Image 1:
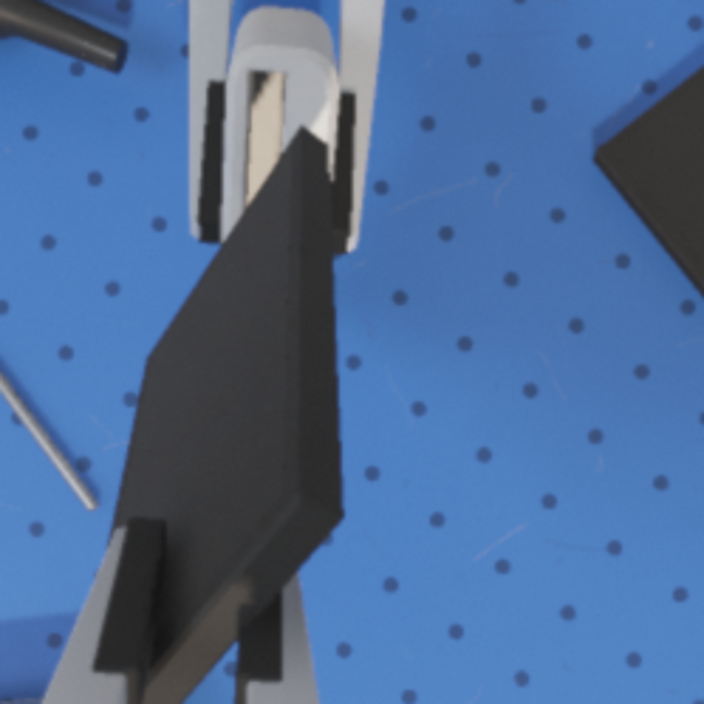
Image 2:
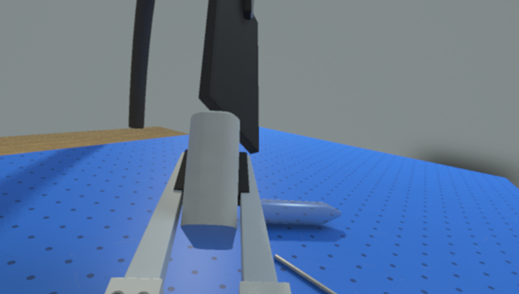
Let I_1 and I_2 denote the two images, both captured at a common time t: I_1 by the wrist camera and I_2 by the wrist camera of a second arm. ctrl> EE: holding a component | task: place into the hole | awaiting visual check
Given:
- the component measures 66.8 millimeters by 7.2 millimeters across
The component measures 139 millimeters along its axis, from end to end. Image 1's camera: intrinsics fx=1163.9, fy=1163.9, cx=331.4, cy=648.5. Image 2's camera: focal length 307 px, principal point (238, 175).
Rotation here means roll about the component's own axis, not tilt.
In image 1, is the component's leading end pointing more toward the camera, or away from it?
away
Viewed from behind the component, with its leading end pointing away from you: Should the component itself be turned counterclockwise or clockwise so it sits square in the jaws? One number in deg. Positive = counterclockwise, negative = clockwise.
30.2
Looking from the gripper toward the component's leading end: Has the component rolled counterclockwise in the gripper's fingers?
no
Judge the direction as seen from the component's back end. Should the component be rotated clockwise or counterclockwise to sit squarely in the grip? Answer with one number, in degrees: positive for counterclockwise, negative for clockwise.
30.2
